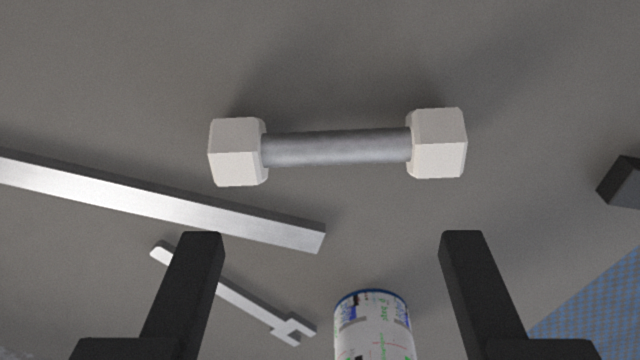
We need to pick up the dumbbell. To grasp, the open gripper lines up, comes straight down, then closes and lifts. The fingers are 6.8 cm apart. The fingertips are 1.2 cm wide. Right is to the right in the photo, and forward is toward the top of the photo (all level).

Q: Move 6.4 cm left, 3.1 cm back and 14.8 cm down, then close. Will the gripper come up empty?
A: Yes.

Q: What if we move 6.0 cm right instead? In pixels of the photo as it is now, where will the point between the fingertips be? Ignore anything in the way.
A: [522, 246]

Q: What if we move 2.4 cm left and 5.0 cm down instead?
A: [271, 159]

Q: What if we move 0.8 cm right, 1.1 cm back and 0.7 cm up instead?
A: [356, 285]

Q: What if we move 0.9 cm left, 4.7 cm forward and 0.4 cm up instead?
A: [296, 114]

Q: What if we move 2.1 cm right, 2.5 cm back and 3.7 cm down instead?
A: [379, 226]

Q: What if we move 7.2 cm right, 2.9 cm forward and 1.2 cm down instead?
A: [574, 145]

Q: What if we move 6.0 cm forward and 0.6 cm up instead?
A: [335, 65]

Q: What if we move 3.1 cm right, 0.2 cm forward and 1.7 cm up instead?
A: [440, 281]
